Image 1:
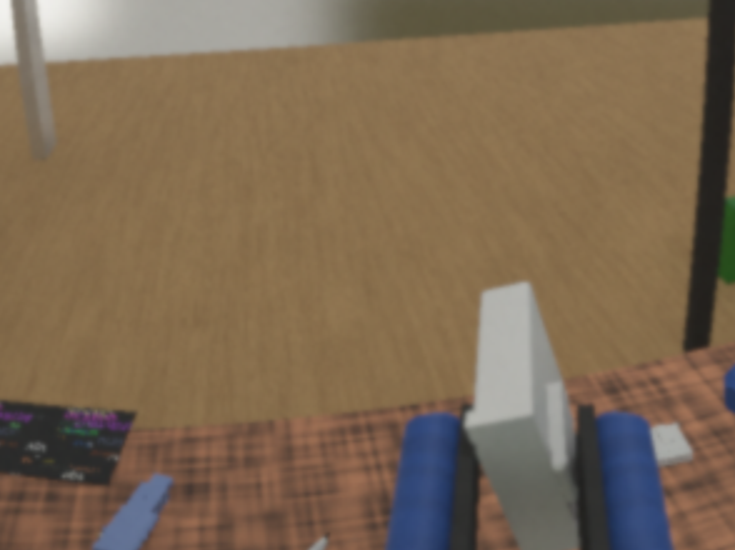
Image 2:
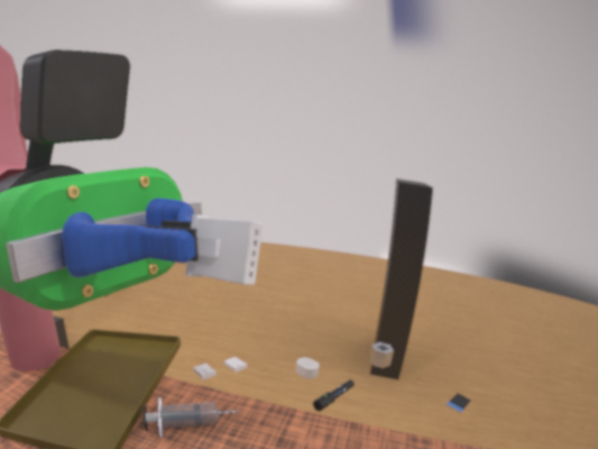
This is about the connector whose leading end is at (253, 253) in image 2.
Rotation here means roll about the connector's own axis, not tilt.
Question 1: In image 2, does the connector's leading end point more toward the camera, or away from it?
Toward

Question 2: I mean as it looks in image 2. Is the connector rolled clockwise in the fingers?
Yes

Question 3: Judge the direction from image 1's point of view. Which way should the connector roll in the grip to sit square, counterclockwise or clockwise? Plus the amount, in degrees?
15° clockwise

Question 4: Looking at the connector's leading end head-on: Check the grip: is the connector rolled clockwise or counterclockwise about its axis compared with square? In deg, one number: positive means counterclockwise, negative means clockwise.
-15
